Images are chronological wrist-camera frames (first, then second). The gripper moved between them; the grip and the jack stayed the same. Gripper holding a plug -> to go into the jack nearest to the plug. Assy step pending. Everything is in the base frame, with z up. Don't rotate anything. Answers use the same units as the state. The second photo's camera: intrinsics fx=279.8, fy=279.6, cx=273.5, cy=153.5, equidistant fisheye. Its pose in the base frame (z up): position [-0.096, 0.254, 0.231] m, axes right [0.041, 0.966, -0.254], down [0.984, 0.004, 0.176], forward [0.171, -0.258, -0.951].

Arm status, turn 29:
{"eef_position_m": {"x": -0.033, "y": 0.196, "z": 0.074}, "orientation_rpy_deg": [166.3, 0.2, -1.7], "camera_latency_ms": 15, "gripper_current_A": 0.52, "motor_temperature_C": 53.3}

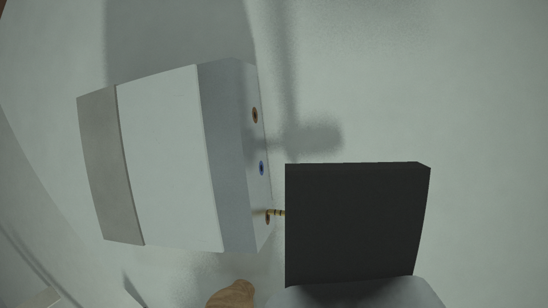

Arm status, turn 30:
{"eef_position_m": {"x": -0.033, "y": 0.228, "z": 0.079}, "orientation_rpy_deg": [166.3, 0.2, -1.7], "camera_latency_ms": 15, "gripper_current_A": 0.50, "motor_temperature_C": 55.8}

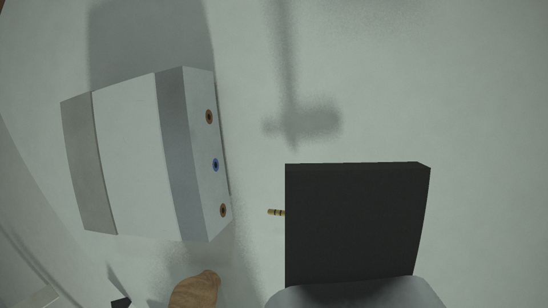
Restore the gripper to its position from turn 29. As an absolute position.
{"x": -0.033, "y": 0.196, "z": 0.074}
